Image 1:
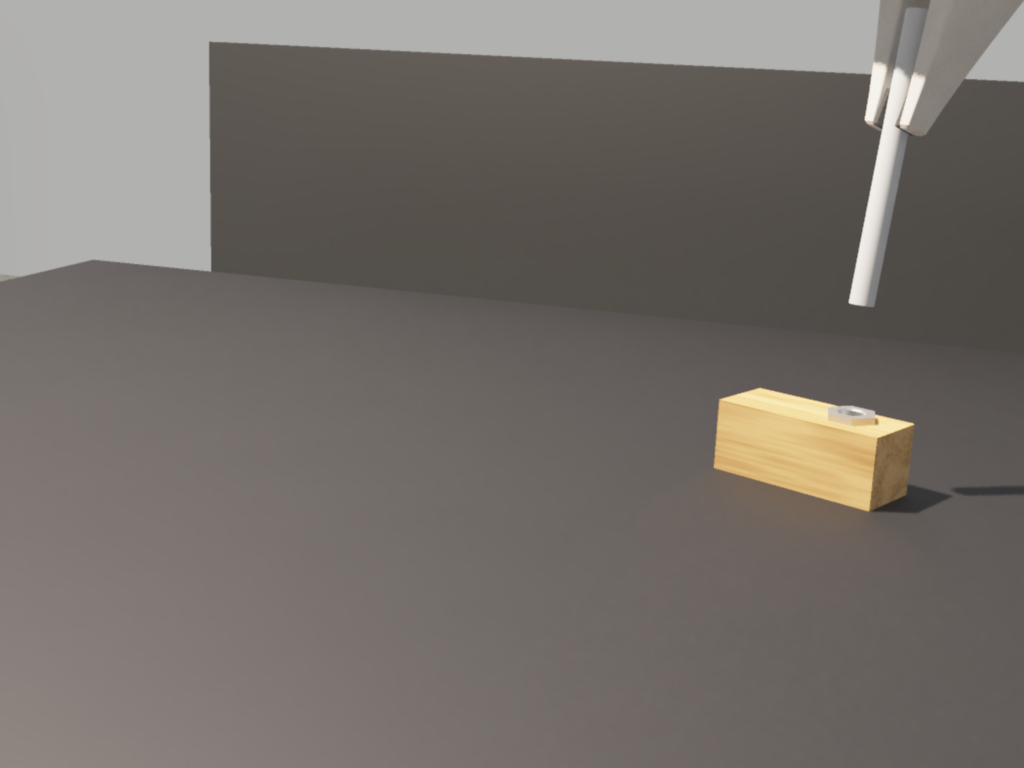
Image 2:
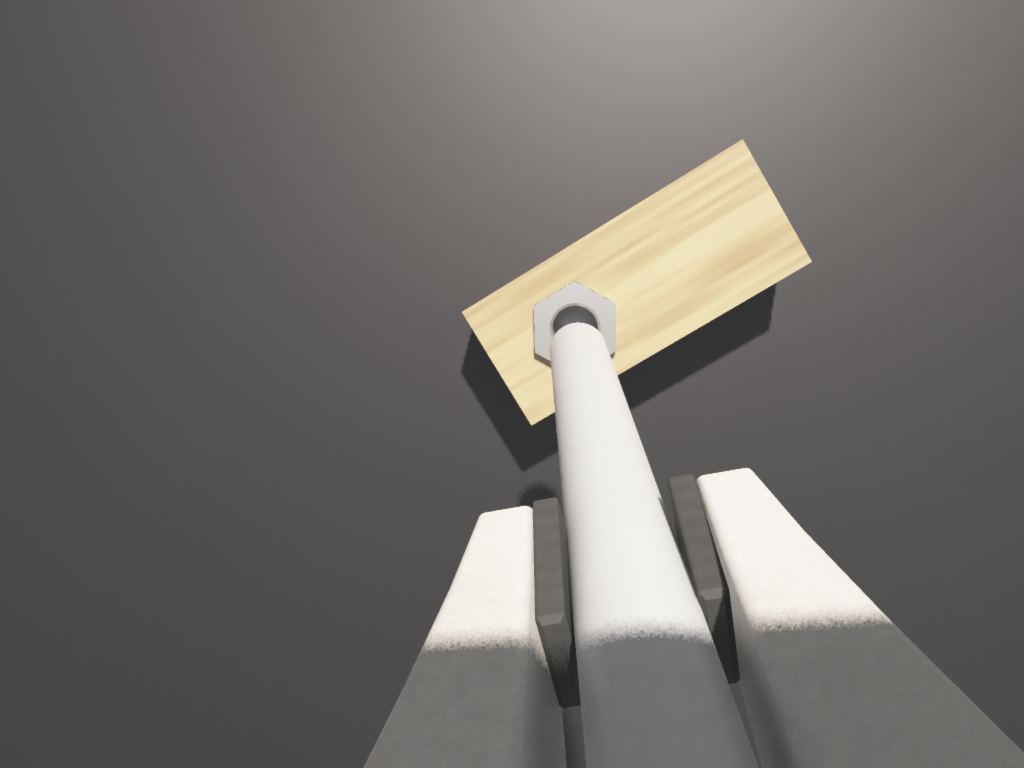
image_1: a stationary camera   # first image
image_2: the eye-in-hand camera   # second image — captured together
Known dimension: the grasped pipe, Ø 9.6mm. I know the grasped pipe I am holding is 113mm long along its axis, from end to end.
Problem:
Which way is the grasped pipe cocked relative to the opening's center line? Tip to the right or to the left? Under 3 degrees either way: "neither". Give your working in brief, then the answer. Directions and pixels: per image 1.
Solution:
Tip at (861,304)
50 mm back along its center line: (886,176)
If it were straight, that would be at (875,175)
The difference has a component of 11.6 px to the right
At about 2.69 px/mm, that's 11.6 / 2.69 = 4.3 mm
Its back end leans asin(4.3 / 50) = 5° that way, so its tip points to the left
Final answer: left
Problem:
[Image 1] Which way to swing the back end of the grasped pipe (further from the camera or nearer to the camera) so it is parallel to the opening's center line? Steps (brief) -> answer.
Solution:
If it were straight, the grasped pipe would be seen about 80° from end-on
It's seen about 87° from end-on
Its back end leans 87 - 80 = 7° further from the camera, so its tip points nearer to the camera
Final answer: nearer
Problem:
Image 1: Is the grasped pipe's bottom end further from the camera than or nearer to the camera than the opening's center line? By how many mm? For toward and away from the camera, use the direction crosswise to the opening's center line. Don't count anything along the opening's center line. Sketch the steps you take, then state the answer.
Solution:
Tip at (861,304), opening at (851,412)
Gap along the axis ≈ 43.1 mm
Pushed straight in, it lands at (850,411)
Its miss has a component of 0.5 px further from the camera
Scale that way ≈ 0.62 px/mm
Offset = 0.5 / 0.62 = 0.8 mm
Final answer: 0.8 mm further
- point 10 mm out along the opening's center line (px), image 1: (854,387)
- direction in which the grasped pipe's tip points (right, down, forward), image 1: [-0.16, 0.98, 0.14]
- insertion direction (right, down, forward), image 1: [-0.04, 0.97, 0.24]
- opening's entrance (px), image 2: (575,328)
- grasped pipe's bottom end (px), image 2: (577,350)
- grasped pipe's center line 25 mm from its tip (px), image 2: (587,394)
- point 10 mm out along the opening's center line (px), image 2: (574,332)
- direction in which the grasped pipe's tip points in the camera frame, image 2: [0.01, -0.29, 0.96]
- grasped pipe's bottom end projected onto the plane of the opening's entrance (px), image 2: (579,328)
